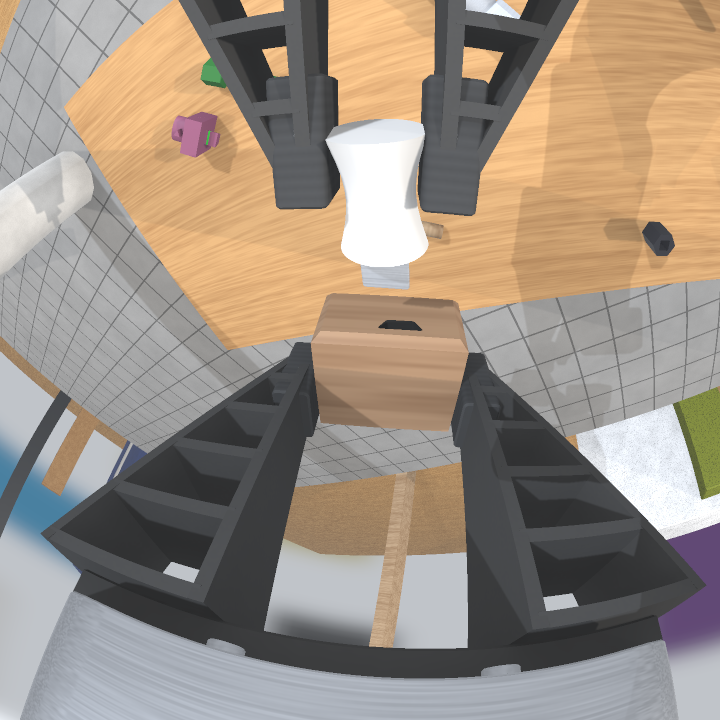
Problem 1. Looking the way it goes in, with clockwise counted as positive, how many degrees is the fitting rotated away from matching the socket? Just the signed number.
+7
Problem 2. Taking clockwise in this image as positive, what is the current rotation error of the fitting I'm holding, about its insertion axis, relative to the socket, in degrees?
+7°
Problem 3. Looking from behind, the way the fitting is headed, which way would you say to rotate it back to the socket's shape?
Counterclockwise.
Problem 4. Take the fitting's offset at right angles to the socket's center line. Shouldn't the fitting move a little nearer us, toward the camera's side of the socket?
No
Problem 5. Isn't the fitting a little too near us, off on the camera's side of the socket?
Yes
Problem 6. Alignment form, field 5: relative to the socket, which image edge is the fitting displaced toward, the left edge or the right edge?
Left edge
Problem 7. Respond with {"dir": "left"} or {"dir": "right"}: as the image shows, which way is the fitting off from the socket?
{"dir": "left"}
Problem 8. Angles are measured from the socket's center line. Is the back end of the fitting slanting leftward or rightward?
It slants leftward.
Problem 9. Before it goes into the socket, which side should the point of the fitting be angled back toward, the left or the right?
It should be angled back toward the left.
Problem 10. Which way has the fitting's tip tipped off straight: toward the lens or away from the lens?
Away from the lens, by 11°.
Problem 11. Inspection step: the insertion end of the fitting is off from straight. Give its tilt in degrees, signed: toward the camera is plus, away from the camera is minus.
-11°
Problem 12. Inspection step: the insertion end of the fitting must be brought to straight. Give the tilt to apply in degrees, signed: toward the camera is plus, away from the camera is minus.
11°
